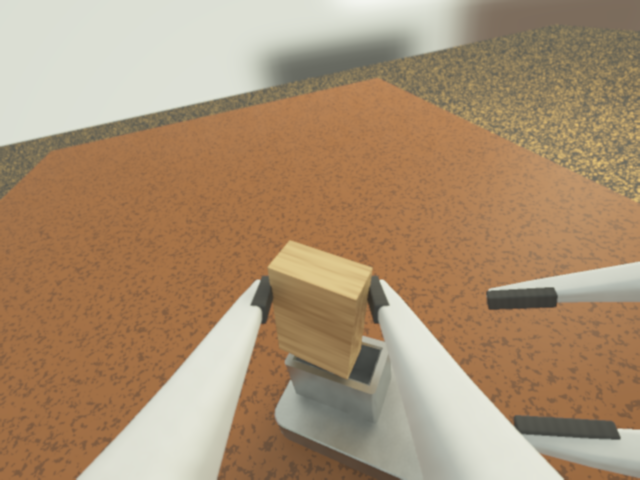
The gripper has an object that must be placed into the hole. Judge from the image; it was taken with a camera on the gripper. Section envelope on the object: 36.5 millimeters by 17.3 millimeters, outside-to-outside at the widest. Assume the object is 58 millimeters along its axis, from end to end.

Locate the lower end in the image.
(320, 348)
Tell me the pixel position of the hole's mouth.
(337, 353)
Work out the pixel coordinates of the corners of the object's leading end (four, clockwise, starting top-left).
(296, 322), (360, 349), (347, 379), (279, 348)
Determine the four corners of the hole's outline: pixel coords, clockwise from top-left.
(311, 328), (380, 348), (368, 383), (294, 358)
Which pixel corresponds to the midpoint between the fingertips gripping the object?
(319, 283)
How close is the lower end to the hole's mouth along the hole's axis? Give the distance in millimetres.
5.2 mm
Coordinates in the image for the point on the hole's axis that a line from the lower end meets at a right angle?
(336, 347)
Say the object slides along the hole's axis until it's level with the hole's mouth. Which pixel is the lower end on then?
(321, 354)
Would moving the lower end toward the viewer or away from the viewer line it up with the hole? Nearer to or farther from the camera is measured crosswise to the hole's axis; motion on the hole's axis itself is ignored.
Toward
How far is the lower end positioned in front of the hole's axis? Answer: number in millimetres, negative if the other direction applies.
-1.5
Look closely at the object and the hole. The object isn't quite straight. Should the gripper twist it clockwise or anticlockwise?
anticlockwise
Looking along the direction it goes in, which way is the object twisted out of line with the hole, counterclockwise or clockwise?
It's twisted 1.6° clockwise out of line.
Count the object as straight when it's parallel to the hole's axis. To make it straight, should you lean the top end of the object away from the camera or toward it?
away
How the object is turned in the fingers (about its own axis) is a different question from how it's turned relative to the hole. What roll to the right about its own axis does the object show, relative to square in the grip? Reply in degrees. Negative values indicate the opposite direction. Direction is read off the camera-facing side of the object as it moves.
-25.8
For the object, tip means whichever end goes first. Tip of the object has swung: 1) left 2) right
1
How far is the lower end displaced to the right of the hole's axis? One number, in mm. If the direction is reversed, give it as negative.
-7.9
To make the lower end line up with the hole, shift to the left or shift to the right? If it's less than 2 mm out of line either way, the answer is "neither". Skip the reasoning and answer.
Right
